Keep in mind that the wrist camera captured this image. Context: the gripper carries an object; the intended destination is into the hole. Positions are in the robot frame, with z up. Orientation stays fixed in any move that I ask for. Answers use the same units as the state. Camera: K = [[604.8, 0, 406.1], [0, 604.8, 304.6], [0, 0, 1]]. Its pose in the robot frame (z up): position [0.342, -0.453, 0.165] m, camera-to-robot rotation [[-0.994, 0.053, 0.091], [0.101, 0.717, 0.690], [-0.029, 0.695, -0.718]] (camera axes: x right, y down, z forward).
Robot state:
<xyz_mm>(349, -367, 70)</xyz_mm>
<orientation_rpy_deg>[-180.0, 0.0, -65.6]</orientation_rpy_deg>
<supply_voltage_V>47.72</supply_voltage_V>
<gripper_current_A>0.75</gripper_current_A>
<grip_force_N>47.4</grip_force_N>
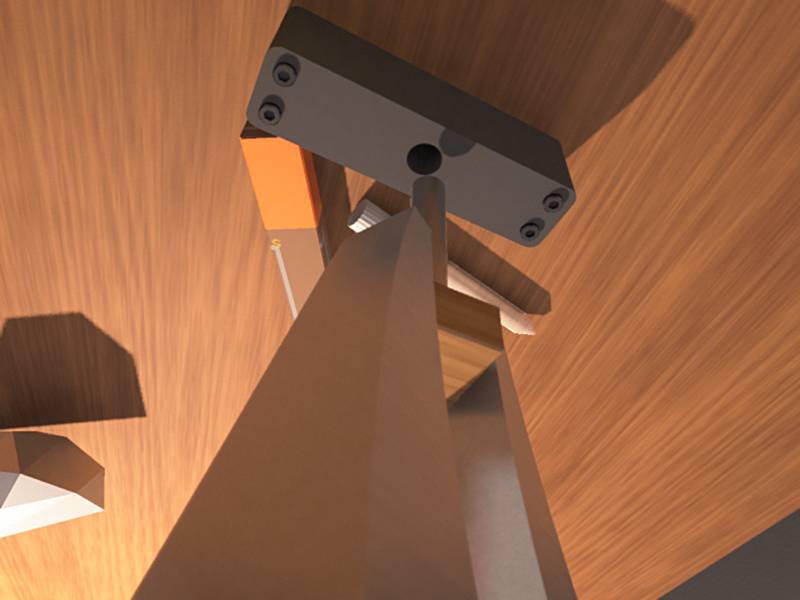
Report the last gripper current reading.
0.75 A
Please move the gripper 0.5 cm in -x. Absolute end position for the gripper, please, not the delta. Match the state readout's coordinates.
(344, -367, 70)
